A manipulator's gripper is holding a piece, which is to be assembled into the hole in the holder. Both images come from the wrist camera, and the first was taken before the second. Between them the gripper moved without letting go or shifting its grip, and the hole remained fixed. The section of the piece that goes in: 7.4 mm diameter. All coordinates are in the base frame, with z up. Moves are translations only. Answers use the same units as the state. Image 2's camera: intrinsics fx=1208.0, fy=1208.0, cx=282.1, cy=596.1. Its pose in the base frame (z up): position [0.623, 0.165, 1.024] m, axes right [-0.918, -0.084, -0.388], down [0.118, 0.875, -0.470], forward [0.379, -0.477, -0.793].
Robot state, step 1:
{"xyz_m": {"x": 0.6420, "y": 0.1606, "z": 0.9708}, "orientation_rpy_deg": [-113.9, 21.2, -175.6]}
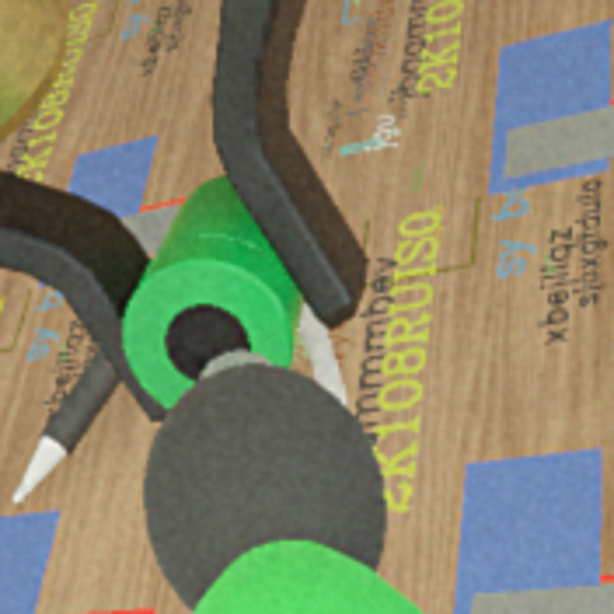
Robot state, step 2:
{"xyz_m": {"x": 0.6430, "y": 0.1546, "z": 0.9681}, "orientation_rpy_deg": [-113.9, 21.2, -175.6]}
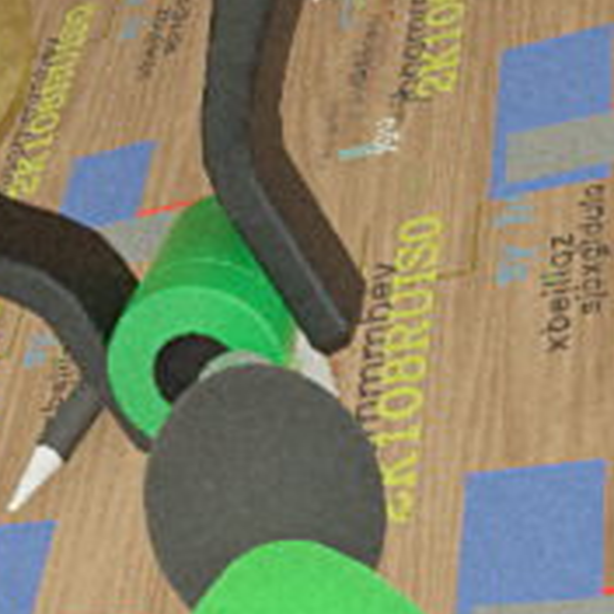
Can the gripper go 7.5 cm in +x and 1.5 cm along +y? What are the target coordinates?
{"x": 0.7180, "y": 0.1696, "z": 0.9681}
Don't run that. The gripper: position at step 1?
{"x": 0.6420, "y": 0.1606, "z": 0.9708}
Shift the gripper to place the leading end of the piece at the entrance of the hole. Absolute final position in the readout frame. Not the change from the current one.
{"x": 0.6481, "y": 0.1512, "z": 0.9672}
